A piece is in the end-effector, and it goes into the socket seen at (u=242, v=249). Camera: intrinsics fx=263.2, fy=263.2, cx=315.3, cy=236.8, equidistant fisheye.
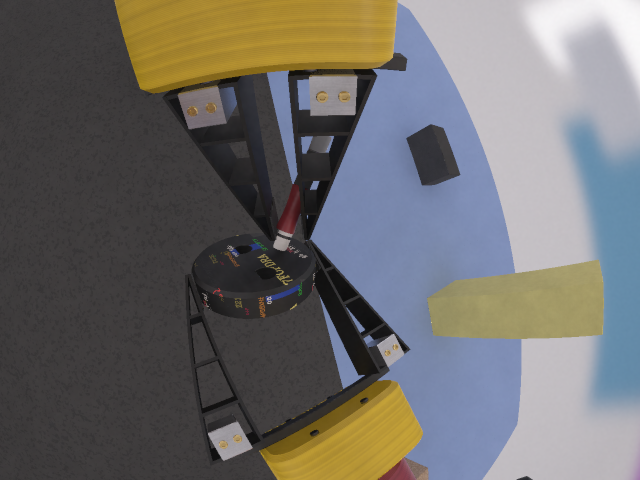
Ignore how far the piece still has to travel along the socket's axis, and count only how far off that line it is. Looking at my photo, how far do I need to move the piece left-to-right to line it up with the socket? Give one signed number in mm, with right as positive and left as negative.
-23.3 mm
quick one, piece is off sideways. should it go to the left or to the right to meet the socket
to the left
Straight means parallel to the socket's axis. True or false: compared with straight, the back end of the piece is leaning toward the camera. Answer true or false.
false
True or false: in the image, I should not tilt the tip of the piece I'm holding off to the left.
True
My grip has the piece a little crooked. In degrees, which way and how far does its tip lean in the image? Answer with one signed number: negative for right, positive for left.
25°
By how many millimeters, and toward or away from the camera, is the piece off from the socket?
7.4 mm toward the camera.
